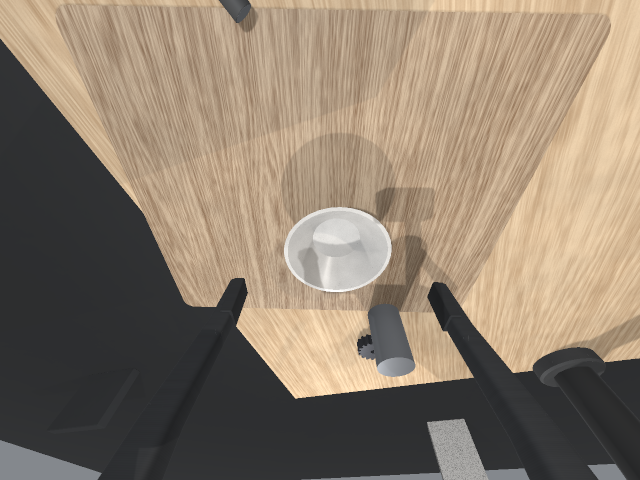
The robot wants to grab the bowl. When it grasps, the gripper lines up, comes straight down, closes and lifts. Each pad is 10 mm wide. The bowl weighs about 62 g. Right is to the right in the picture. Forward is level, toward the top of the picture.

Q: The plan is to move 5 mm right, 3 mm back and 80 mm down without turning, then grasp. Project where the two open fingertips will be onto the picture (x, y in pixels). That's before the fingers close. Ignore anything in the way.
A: [277, 221] and [401, 224]

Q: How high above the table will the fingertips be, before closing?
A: 37 mm

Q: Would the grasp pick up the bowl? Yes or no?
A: No
